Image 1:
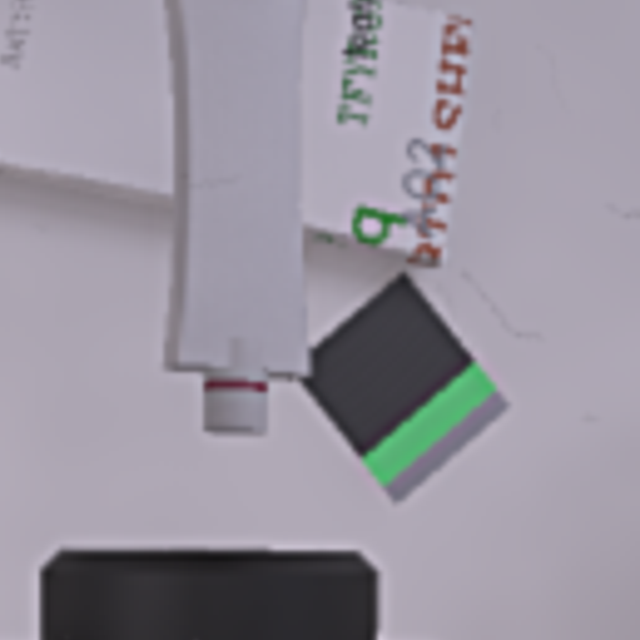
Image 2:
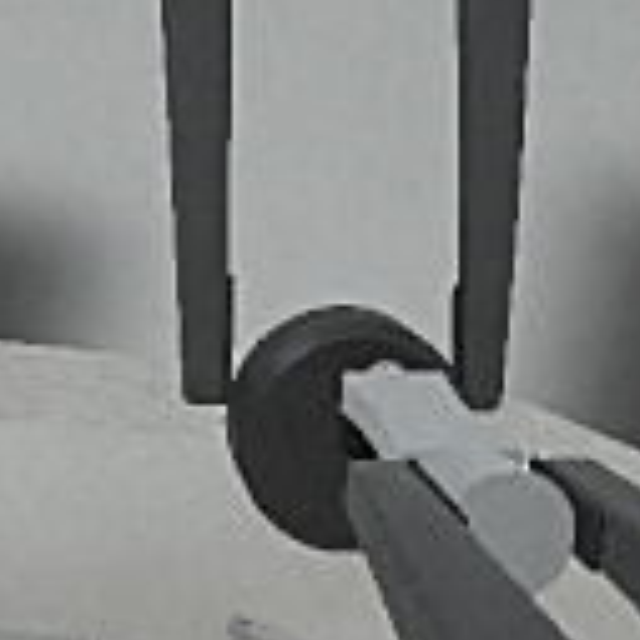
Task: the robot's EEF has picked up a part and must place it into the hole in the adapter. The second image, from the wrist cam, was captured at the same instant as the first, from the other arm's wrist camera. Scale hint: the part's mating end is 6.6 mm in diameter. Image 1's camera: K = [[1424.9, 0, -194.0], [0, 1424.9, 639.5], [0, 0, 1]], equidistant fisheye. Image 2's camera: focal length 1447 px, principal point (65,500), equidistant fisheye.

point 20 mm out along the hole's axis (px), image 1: (199,363)
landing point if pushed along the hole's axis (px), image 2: (367,367)
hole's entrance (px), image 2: (365,438)
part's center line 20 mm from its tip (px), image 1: (237,236)
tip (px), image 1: (235,432)
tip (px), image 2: (385,383)
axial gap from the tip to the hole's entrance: 12 mm
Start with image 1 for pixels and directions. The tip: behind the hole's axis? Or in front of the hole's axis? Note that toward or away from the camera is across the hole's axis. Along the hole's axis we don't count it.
in front
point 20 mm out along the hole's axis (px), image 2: (395,474)
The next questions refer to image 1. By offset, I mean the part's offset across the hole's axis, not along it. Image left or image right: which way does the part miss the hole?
Image right
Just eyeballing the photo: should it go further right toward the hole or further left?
It should go further left.
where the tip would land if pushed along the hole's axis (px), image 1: (236,549)
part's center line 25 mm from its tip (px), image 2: (420,426)
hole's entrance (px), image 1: (202,549)
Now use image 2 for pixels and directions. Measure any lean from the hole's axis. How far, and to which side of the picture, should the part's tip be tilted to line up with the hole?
3° to the left
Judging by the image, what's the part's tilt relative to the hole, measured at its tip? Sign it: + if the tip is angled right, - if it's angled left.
3°
